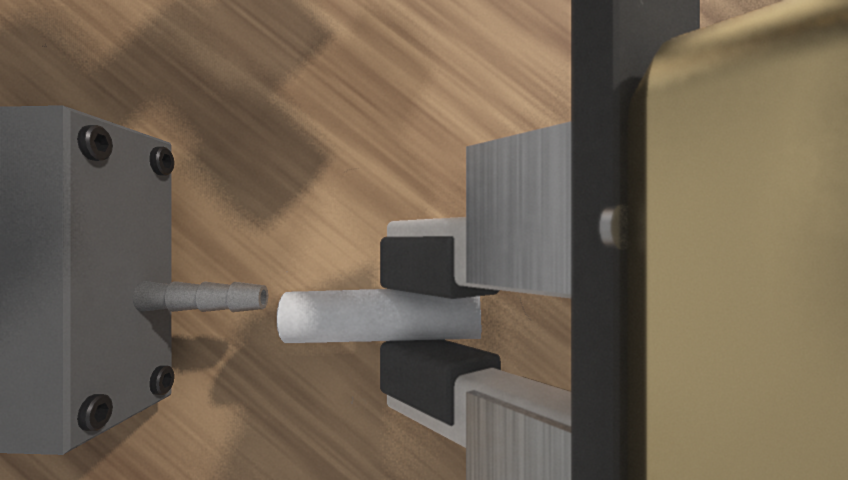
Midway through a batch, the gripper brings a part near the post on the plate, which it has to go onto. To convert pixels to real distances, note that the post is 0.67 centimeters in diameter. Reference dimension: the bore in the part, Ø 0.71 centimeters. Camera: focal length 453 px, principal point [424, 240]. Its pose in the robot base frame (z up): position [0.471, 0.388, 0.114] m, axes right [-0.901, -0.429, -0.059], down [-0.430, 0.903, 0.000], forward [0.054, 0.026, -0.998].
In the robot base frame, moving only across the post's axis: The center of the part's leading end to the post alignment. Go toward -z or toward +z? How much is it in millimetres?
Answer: -z, 1.0 mm
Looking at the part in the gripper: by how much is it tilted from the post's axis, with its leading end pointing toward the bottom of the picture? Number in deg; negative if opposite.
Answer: 2.0
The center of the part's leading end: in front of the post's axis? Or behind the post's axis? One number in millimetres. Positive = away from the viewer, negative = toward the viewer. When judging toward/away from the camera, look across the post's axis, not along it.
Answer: -0.3
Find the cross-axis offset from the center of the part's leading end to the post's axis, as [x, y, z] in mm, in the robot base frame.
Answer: [1.8, -3.8, -1.0]
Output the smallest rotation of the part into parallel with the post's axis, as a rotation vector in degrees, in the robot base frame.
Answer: [0, 0, -2]
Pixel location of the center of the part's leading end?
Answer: [285, 317]
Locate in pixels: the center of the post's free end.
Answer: [263, 297]
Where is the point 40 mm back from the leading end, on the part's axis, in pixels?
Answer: [472, 312]
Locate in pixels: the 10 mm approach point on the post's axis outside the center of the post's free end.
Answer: [308, 297]
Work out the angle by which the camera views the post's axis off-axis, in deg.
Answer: 67.3°
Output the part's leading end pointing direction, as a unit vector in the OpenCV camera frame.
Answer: [-1.00, 0.04, 0.06]
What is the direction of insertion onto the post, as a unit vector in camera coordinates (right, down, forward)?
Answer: [-1.00, 0.00, 0.06]
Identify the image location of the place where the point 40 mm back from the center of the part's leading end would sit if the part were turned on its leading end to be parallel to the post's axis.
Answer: [472, 319]
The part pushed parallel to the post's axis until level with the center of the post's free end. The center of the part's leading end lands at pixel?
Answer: [261, 317]
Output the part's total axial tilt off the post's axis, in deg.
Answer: 2.0°
